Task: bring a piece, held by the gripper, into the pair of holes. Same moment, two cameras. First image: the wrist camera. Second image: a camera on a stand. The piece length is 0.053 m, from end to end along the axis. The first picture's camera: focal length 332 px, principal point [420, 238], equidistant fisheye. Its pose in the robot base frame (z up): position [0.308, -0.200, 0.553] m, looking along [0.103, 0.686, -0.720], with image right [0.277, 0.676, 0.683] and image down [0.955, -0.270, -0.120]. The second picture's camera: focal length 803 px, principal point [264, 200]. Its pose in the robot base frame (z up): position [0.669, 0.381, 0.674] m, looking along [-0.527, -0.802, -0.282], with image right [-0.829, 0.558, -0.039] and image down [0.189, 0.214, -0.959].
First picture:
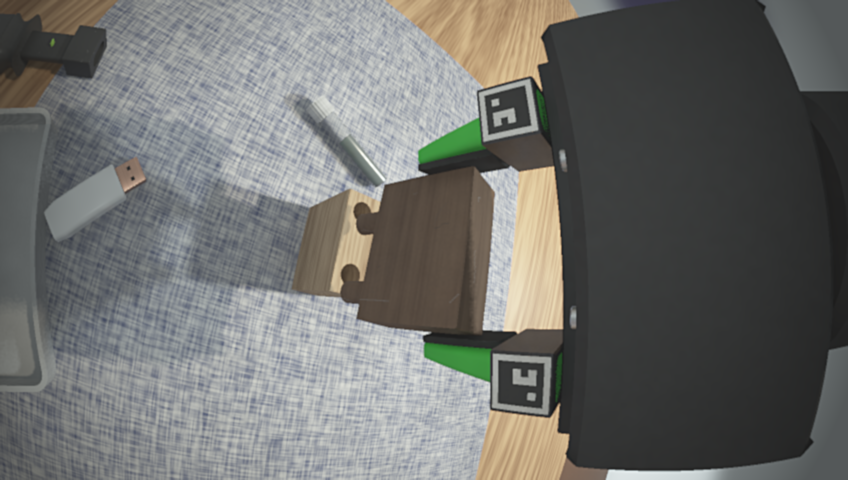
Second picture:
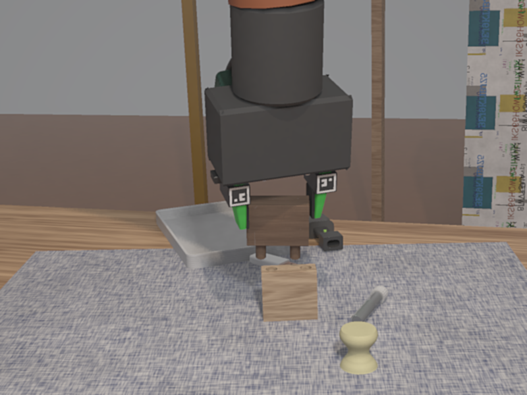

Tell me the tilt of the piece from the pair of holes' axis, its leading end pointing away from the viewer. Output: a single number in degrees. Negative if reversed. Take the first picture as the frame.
-11
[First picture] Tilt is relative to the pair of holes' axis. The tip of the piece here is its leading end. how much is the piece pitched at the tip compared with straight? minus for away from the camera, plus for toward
+11°
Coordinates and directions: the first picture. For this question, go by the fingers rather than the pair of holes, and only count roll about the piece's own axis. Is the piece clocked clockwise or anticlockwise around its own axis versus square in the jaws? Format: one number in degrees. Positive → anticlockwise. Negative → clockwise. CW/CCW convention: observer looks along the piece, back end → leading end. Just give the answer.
-18
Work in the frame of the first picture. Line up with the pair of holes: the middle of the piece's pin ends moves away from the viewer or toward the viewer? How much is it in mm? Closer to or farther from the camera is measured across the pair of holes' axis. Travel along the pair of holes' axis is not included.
7 mm away
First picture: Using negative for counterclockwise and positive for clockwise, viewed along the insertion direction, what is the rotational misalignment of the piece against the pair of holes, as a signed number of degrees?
+4°
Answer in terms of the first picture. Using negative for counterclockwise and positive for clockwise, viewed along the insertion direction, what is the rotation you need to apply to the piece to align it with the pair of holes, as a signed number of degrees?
-4°
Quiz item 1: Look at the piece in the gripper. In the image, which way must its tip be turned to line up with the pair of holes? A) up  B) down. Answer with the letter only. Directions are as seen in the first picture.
B
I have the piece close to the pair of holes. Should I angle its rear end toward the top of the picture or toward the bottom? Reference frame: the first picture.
Top
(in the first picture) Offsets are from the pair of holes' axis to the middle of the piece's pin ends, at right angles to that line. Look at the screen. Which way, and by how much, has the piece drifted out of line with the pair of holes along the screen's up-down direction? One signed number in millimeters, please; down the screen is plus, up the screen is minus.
+6 mm
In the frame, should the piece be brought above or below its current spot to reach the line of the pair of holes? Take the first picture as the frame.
Above
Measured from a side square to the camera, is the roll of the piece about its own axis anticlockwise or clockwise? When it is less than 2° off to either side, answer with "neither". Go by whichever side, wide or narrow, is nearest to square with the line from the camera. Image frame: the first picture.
clockwise
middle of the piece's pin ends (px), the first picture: [354, 257]
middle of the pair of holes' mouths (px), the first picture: [356, 242]
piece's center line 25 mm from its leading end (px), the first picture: [405, 254]
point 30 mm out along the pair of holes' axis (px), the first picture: [401, 233]
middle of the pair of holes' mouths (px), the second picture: [288, 268]
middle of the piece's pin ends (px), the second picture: [277, 257]
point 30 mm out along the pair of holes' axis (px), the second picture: [287, 233]
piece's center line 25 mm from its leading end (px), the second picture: [277, 231]
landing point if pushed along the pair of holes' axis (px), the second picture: [278, 266]
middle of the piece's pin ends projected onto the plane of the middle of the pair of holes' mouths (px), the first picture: [344, 259]
